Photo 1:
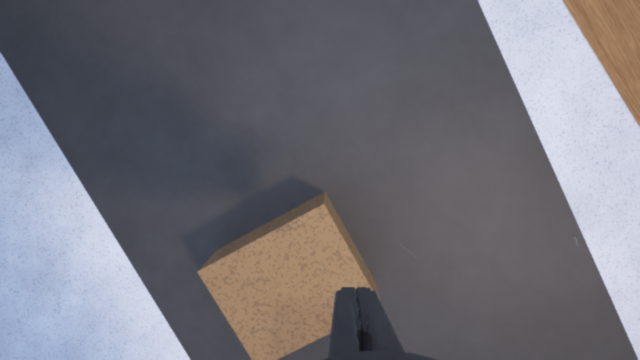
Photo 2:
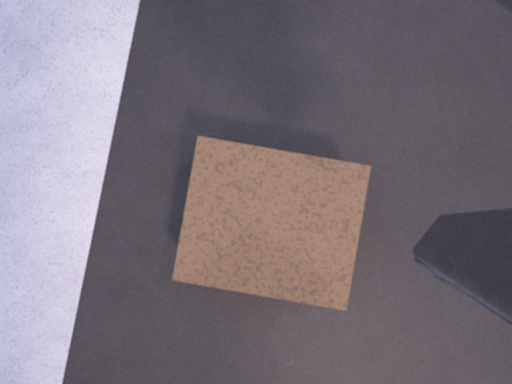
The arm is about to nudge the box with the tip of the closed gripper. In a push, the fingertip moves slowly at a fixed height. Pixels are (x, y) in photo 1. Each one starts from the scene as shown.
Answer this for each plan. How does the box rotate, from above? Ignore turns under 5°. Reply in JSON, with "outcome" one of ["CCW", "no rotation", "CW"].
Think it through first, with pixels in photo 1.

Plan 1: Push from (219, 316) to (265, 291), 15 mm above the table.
Center of mass: (293, 276)
Looking along the push, its line passes 2 mm right of the center of mass.
That leaves almost no lever to turn it.
Answer: {"outcome": "no rotation"}

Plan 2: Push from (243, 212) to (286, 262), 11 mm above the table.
Center of mass: (293, 276)
Looking along the push, its line passes 1 mm right of the center of mass.
That leaves almost no lever to turn it.
Answer: {"outcome": "no rotation"}

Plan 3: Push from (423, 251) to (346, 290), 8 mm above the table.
Center of mass: (293, 276)
Looking along the push, its line passes 33 mm left of the center of mass.
Pushing on the left turns it clockwise.
Answer: {"outcome": "CW"}

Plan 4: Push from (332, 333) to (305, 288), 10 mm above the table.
Center of mass: (293, 276)
Looking along the push, its line passes 1 mm right of the center of mass.
That leaves almost no lever to turn it.
Answer: {"outcome": "no rotation"}

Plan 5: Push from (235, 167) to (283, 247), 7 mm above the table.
Center of mass: (293, 276)
The line of the push goes through the center of mass.
That leaves almost no lever to turn it.
Answer: {"outcome": "no rotation"}
